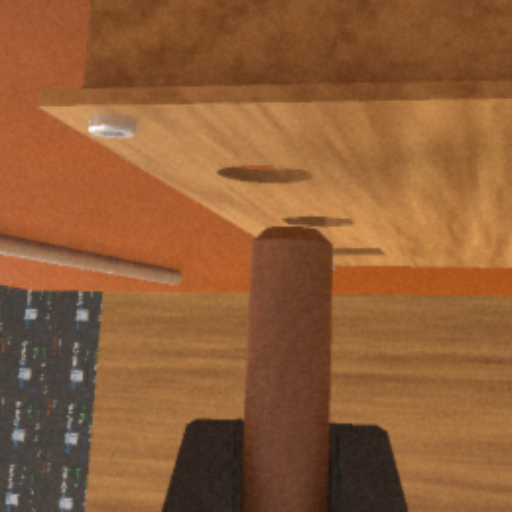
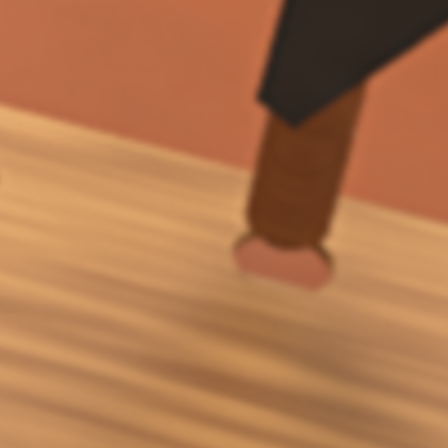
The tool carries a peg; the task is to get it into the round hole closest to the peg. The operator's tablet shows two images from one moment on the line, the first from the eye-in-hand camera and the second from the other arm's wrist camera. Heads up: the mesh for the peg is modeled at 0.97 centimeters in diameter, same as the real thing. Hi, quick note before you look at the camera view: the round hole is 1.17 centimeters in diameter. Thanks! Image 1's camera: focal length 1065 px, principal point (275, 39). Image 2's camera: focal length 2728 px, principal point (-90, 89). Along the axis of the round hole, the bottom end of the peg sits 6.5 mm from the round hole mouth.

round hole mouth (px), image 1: (265, 174)
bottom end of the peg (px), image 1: (292, 229)
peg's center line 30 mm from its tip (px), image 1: (284, 503)
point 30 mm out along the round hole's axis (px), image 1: (255, 439)
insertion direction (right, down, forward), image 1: [0.03, -0.95, 0.30]
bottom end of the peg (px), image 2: (284, 232)
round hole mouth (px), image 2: (283, 259)
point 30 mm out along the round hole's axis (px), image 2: (336, 46)
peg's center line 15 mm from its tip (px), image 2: (310, 125)
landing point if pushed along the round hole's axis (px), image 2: (273, 276)
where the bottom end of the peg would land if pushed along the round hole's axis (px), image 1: (293, 175)
